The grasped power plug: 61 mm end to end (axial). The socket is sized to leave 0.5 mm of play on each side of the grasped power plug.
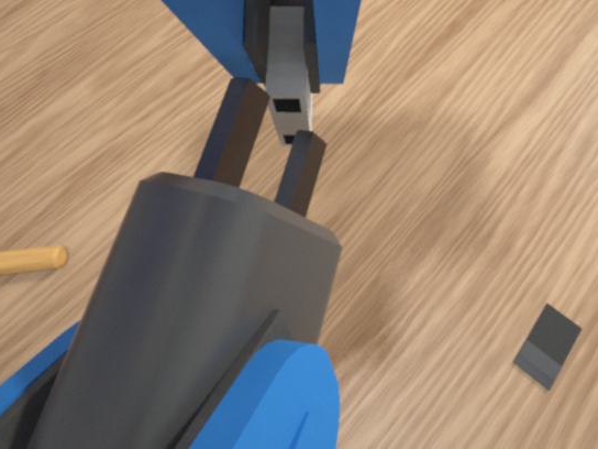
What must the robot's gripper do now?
Swing the grasped power plug's back end 15 degrees to the right, pivoting on its tip. Turn it 27 degrees clockwise, as seen from its back end. Shift the grasped power plug 1.3 mm to the right and 12.4 mm further from the camera. Then guide it straight in.
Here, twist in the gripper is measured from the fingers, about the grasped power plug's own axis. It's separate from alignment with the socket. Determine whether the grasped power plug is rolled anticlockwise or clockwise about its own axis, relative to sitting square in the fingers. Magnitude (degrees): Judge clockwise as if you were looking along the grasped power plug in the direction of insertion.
Clockwise, 2 degrees
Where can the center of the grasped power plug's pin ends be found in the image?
[285, 113]
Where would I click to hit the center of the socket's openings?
[291, 124]
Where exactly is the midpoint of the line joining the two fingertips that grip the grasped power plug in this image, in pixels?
[222, 348]
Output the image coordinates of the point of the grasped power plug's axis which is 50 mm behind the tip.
[186, 411]
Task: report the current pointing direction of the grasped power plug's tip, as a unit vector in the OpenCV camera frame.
[0.26, -0.91, 0.32]
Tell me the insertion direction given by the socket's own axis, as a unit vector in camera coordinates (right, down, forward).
[0.00, -0.94, 0.34]
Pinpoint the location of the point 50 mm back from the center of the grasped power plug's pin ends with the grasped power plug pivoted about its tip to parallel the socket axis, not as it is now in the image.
[273, 425]
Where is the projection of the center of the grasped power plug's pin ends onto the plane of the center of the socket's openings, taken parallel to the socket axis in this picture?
[285, 102]
